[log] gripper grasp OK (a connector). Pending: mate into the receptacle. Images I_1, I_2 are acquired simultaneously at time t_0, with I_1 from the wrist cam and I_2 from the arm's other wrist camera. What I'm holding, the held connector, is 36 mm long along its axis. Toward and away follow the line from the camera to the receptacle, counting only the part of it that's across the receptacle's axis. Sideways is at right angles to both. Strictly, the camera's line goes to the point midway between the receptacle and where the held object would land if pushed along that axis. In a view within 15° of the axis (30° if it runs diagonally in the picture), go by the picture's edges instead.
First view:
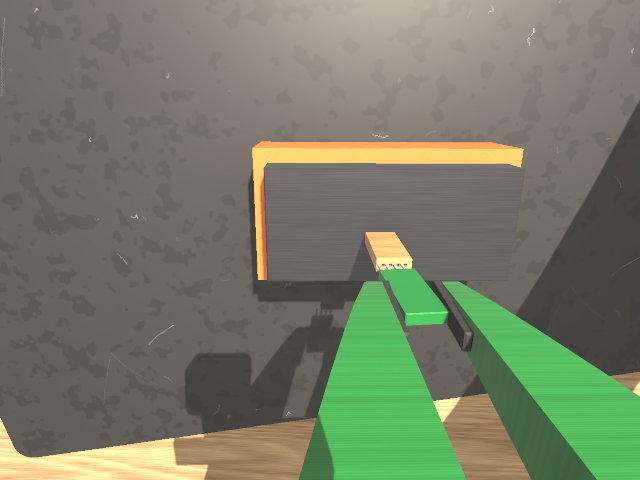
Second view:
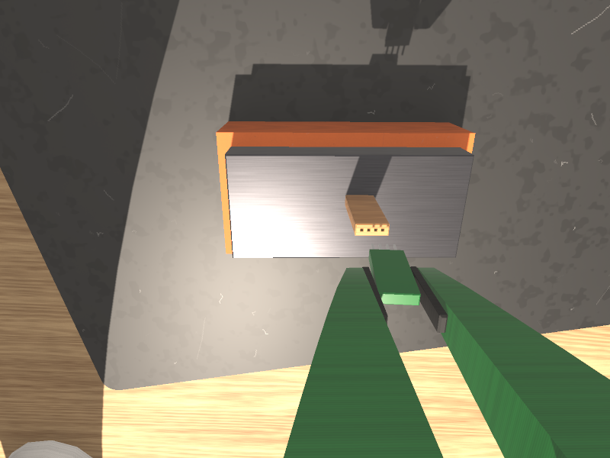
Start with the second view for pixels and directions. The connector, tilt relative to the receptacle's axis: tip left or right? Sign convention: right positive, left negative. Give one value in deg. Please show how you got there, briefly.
Tip at (383, 244)
30 mm back along its center line: (395, 288)
If it were straight, that would be at (404, 291)
The difference has a component of 7.1 px left
At about 3.62 px/mm, that's 7.1 / 3.62 = 2.0 mm
Its back end leans asin(2.0 / 30) = 4° that way, so its tip points right
=> 4
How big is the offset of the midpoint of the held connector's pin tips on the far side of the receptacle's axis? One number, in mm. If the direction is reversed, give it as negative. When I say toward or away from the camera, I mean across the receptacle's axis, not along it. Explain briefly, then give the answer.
The second view: tip at (383, 244), receptacle at (372, 230)
The first view: tip at (389, 264), receptacle at (394, 265)
Let g be the gap along the axis, d the offset away from the second view's camera, and s the offset to the right in the second view
s ≈ 1.3 mm
In the second view it looks 6.2 mm out along the axis: 0.44 g + 0.9 d - 0.01 s = 6.2
In the first view it looks -0.9 mm out along the axis: 0.4 g - 0.91 d - 0.04 s = -0.9
Solving: g = 6.4 mm, d = 3.8 mm
=> 3.8
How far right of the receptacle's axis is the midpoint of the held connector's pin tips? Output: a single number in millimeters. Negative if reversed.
1.3
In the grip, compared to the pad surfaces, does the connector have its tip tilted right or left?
Right
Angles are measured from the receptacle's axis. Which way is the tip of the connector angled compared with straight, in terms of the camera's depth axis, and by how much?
Away from the camera, 4°
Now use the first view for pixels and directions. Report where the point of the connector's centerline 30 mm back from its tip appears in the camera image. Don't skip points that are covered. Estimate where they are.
(419, 308)
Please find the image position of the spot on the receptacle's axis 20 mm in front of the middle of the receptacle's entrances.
(406, 289)
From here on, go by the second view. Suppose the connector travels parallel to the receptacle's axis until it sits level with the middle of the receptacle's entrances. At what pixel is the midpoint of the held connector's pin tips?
(379, 237)
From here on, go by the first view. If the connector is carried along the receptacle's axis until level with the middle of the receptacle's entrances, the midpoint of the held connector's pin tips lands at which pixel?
(386, 257)
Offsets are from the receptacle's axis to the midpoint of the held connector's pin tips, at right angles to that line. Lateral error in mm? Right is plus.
-1.2 mm
